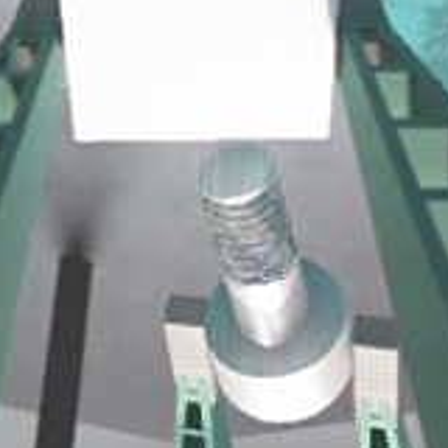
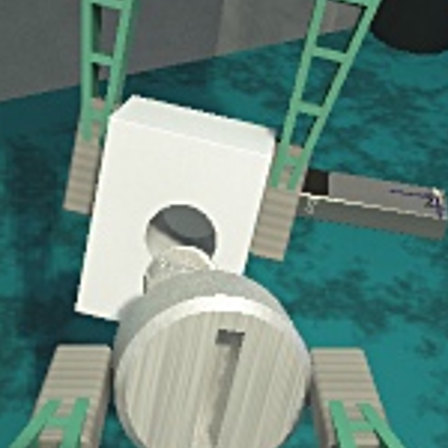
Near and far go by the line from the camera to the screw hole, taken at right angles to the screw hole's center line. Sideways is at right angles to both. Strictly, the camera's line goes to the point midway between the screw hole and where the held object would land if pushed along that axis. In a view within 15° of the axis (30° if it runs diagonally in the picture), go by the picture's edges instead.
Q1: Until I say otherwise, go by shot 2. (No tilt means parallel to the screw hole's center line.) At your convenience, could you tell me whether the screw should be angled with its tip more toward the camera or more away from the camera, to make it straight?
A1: Toward
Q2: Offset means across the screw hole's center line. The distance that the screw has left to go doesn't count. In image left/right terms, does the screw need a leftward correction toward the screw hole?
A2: Yes
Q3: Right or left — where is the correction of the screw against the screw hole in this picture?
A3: Left
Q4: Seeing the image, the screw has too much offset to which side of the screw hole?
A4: The right
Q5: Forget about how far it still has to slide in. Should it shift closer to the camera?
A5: No
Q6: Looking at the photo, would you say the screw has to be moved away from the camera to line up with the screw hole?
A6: Yes
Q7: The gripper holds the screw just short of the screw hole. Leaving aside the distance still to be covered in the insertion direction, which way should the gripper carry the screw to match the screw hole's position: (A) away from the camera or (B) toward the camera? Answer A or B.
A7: A
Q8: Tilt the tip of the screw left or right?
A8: Right
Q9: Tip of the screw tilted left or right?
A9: Left
